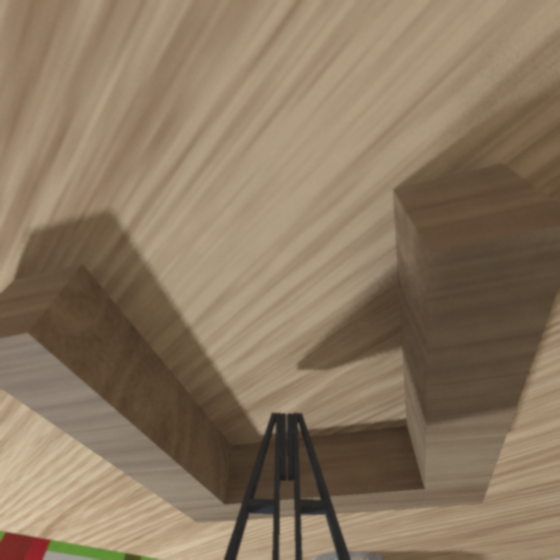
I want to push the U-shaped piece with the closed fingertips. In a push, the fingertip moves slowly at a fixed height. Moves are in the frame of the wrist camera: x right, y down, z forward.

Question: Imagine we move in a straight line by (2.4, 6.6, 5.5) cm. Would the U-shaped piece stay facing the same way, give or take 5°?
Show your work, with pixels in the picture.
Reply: The push goes from (286, 415) to (329, 494).
In the picture, it goes mostly down.
The center of mass is at (299, 430). Projected to the push's height, it's at (300, 435).
The push's line passes through the center of mass.
Pushing down, through the center of mass, slides it with almost no turn.
Answer: Yes.

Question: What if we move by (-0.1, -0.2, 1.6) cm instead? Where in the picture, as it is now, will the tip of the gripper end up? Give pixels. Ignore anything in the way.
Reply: (282, 396)

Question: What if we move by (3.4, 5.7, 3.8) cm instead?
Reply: (354, 497)
